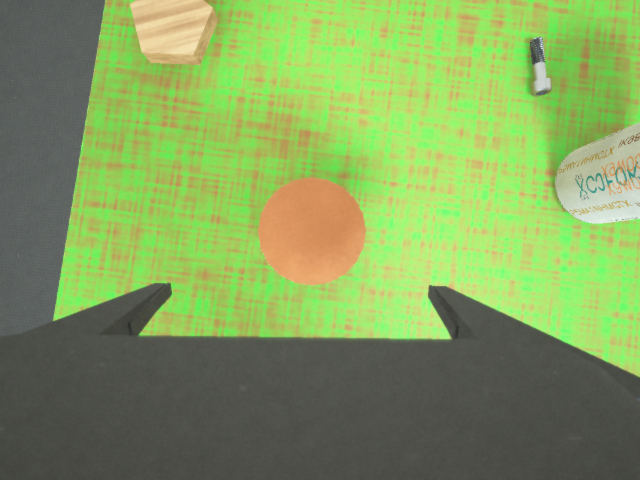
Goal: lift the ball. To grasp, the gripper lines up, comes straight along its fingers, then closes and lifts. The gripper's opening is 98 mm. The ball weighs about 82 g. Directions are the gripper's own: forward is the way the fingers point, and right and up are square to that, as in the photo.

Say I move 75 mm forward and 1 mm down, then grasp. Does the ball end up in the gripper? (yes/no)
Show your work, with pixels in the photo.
Open fingertips: (224, 234) and (393, 236)
Their height above the table: 40 mm
Way in: clear.
The fingers overlap it by 24 mm from their tips.
Width at the pads: 60 mm
Once gripped, the pads press on it about 15° from head-on.
Weight: about 82 g
Center of mass: (312, 231)
The pads can hold that.
Answer: yes
